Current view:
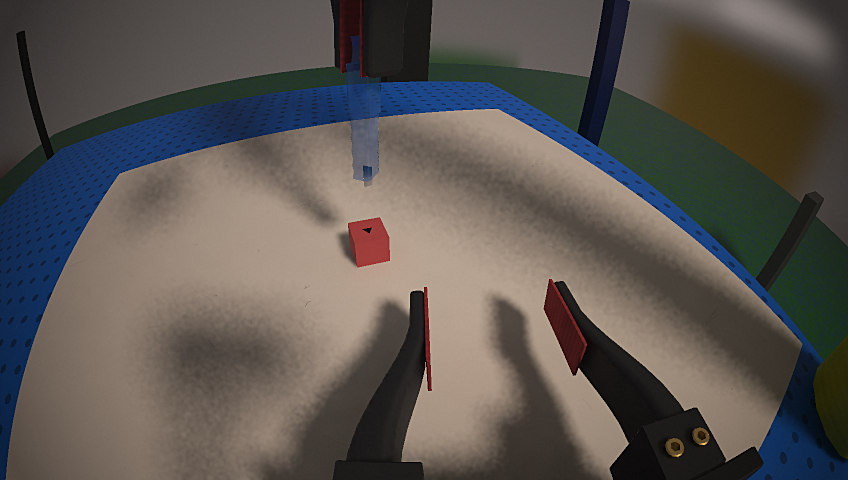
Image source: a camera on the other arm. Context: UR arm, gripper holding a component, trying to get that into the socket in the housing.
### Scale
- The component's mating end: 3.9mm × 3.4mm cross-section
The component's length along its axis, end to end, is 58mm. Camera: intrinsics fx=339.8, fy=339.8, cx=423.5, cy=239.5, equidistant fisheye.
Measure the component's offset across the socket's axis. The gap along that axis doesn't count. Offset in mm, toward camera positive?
3.1 mm
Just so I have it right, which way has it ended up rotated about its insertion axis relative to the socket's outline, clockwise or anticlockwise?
Clockwise
